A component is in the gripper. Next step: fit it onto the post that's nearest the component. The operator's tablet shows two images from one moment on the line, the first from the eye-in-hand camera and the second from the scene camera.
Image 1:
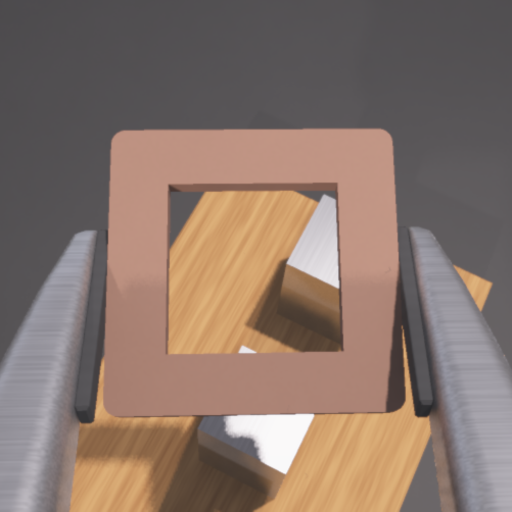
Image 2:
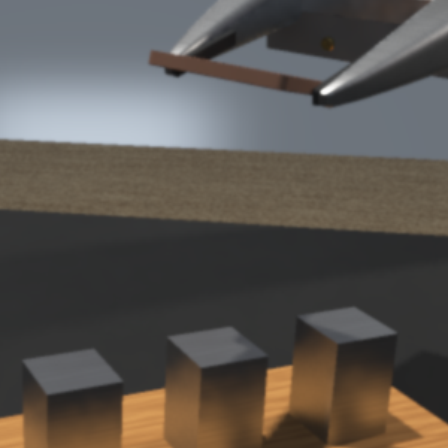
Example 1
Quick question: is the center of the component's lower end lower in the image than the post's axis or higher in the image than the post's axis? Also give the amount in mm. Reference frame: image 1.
0.5 mm lower
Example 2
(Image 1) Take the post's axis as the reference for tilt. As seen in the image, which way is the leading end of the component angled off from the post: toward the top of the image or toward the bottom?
top
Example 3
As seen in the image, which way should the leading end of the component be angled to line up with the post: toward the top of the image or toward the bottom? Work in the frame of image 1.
bottom
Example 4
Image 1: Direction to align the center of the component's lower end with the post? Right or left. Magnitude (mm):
6.5 mm right
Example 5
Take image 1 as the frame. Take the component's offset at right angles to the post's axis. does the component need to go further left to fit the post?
no
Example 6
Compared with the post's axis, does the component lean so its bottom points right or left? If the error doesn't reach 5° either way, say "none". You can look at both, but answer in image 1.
none
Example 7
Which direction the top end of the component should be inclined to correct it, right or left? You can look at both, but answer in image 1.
It should be inclined to the right.
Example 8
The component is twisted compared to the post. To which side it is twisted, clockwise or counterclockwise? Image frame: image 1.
Counterclockwise
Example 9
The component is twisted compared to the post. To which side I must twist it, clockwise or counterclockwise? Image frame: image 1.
Clockwise
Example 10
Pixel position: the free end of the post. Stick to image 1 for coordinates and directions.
(263, 407)
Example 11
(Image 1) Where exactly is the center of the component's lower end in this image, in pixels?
(254, 271)
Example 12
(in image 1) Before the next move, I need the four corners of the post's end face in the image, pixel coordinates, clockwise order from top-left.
(242, 345), (327, 387), (285, 473), (197, 428)
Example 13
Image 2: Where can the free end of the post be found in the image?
(216, 346)
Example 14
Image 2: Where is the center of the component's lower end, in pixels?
(251, 83)
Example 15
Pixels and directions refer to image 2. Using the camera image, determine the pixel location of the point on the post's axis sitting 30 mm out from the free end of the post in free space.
(221, 258)
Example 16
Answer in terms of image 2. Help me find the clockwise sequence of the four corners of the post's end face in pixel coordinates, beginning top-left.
(167, 336), (231, 326), (268, 355), (201, 367)
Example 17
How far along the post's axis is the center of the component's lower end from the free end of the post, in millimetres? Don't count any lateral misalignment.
85.0 mm
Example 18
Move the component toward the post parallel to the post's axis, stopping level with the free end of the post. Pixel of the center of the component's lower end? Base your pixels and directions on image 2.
(234, 351)
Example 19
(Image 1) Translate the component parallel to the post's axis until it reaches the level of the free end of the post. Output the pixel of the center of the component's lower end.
(236, 409)
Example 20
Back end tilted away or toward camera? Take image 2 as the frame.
away
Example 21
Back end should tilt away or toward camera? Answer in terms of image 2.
toward
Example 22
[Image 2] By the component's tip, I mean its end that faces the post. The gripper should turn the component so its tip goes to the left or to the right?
So the tip goes to the right.
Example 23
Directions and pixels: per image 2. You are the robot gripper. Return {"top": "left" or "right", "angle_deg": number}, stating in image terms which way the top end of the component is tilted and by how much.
{"top": "right", "angle_deg": 9}
